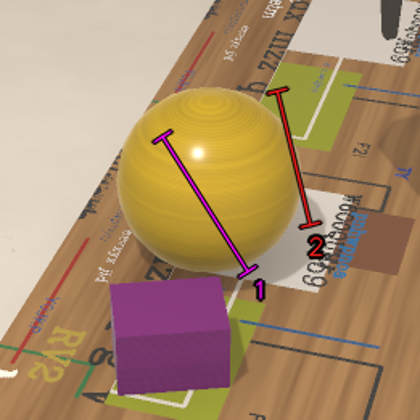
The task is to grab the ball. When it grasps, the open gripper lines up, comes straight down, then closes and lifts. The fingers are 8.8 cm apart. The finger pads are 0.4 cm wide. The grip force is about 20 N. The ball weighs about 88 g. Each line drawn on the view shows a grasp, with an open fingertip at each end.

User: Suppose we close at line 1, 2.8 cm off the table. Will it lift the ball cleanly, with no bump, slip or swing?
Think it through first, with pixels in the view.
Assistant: Open fingertips: (162, 136) and (247, 271)
Way in: clear.
The fingers overlap it by 3.7 cm from their tips.
Width at the pads: 6.4 cm
Once gripped, the pads press on it about 10° from head-on.
Weight: about 88 g
Center of mass: (209, 180), 0.5 cm horizontally from the middle of where it's gripped
The pads can hold that.
Answer: Yes
